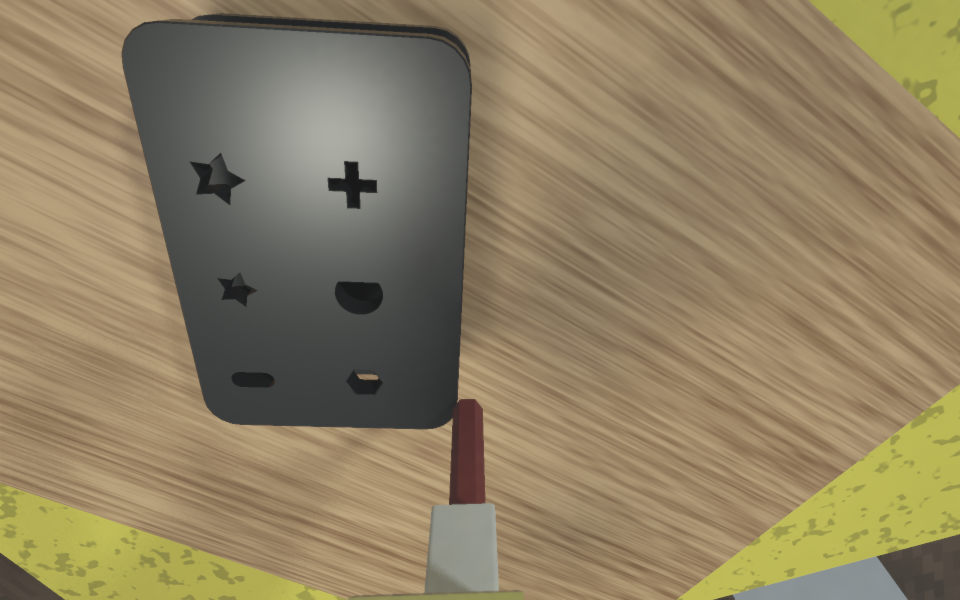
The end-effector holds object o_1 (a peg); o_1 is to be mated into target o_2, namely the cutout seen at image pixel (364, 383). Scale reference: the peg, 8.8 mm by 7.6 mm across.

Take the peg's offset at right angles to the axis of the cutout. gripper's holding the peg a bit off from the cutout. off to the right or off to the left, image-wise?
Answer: to the right
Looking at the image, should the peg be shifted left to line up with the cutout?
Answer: Yes
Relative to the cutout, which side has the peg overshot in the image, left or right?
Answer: Right
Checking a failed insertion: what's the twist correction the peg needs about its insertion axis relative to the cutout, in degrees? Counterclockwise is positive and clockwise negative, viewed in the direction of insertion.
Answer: -5°
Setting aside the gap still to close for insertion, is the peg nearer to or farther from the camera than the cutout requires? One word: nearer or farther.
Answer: farther
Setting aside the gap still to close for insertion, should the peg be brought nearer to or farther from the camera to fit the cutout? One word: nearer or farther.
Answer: nearer
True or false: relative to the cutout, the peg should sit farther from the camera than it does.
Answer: False
